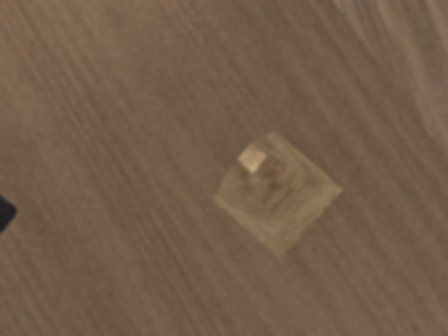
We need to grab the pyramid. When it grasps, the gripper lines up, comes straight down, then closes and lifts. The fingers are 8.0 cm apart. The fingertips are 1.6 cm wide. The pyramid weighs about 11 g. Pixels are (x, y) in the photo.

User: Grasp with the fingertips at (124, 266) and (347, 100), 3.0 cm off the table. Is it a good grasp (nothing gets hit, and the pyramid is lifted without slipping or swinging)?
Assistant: Yes.
